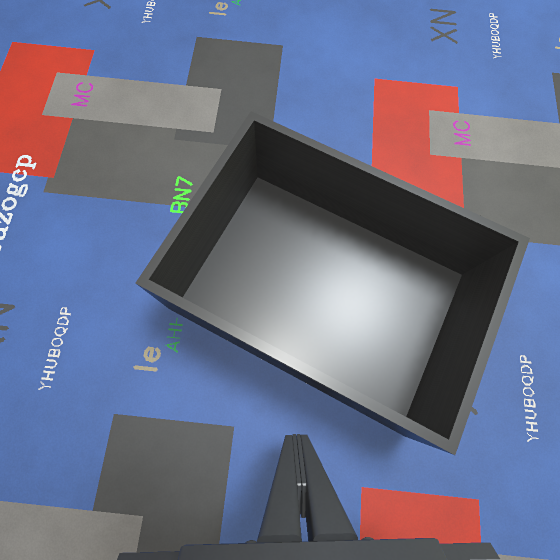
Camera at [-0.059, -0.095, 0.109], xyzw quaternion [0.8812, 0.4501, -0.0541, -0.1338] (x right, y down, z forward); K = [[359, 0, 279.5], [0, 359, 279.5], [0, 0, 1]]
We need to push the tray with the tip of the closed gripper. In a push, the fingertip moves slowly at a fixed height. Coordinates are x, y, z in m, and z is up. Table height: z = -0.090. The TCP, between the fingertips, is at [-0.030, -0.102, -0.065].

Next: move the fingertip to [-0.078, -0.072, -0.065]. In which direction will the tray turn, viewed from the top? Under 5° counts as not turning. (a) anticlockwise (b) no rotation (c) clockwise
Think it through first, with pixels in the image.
The push goes from [296, 448] to [286, 323].
In the image, it goes mostly up.
The center of mass is at [327, 281].
The push's line passes left of the center of mass.
Pushing up, left of the center of mass, turns it clockwise.
Answer: c
